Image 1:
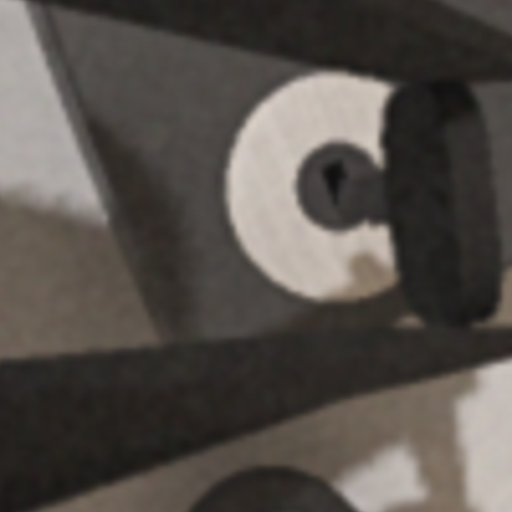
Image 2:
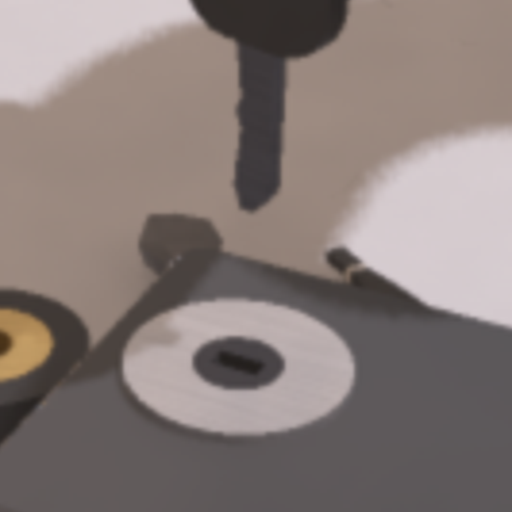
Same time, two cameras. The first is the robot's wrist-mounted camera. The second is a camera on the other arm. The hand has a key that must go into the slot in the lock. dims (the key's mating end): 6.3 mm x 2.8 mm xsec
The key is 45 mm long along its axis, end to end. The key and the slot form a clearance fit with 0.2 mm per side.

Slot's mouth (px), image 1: (339, 186)
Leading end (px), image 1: (350, 204)
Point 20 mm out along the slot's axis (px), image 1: (377, 183)
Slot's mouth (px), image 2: (238, 363)
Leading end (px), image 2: (252, 206)
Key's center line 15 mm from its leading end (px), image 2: (257, 101)
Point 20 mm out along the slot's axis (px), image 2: (244, 234)
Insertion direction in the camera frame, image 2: [-0.02, 0.85, 0.52]
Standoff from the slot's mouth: 21.5 mm
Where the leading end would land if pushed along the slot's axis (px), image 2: (245, 344)
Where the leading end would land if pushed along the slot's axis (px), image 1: (312, 205)
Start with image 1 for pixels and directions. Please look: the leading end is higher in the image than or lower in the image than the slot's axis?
Lower
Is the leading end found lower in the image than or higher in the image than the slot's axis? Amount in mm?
Lower, 2.5 mm
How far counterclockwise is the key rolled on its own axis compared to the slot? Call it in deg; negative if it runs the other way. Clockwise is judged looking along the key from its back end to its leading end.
-15.8
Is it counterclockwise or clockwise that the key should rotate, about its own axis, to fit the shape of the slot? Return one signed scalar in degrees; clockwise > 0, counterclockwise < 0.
-15.8
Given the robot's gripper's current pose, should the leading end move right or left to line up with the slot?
Right
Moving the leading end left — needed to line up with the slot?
No
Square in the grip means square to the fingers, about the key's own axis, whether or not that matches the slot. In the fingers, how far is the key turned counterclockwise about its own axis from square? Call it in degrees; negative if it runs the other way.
+8.0
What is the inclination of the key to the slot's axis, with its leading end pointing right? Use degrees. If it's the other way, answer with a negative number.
0.0
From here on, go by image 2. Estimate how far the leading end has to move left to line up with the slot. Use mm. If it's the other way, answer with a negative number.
+0.8
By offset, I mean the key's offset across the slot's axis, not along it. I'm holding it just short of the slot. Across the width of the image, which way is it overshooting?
To the right.
